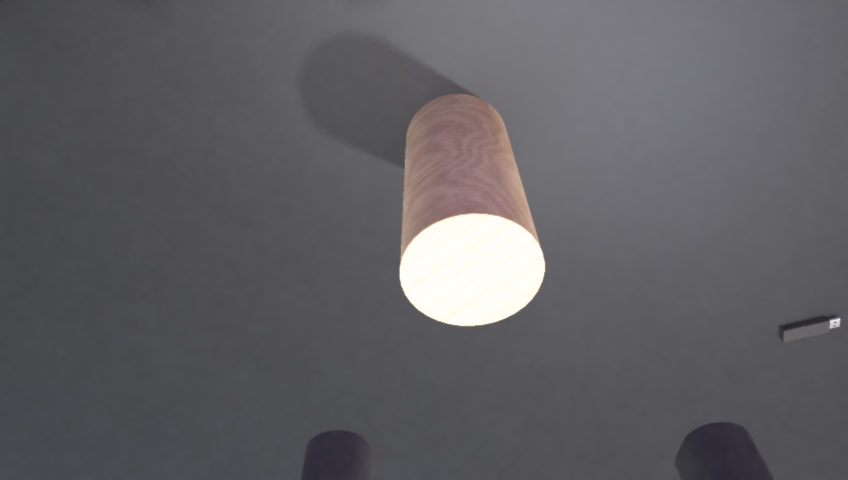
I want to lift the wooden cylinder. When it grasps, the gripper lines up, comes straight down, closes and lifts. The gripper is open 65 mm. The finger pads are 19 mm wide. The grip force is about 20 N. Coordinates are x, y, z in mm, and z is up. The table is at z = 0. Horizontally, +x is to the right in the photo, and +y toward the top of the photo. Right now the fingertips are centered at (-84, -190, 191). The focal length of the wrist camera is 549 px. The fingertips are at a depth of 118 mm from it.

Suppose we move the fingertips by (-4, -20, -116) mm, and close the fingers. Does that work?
Yes

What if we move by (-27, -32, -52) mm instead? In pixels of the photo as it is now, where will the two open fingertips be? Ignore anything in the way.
(307, 366) and (508, 362)

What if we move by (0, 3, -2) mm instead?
(372, 438) and (678, 431)
